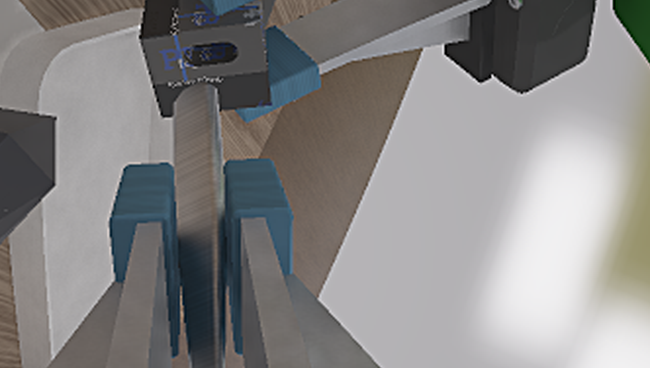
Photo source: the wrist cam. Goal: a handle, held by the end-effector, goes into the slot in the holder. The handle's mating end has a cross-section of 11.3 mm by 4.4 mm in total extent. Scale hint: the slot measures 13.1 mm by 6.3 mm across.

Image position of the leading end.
(194, 89)

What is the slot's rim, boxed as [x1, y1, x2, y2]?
[184, 41, 238, 66]

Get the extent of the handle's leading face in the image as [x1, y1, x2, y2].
[181, 80, 207, 97]

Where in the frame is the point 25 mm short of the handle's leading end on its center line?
(198, 160)

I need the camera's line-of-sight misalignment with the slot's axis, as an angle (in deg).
35

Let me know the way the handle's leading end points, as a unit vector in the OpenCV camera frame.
[-0.02, -0.75, 0.66]

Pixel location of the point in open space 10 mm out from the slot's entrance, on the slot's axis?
(210, 79)

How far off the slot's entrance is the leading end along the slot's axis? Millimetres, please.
10.3 mm

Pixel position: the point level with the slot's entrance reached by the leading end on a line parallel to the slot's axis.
(195, 63)

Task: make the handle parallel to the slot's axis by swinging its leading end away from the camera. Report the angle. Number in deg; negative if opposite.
-3

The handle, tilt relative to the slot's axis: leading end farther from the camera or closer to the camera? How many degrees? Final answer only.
3° farther

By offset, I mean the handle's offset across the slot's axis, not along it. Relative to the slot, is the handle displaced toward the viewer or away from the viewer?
Away from the viewer

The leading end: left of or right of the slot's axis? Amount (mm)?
3.7 mm left

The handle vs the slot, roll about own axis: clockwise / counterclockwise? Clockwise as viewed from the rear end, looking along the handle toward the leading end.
Counterclockwise

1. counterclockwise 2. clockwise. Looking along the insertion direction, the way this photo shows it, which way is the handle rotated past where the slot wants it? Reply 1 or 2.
1

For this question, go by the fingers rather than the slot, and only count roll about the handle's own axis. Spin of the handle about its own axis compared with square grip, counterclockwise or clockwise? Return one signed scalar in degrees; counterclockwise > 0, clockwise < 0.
31

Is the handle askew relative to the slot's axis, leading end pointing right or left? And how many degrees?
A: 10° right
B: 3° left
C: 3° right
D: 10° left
B

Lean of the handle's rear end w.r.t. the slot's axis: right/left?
Right
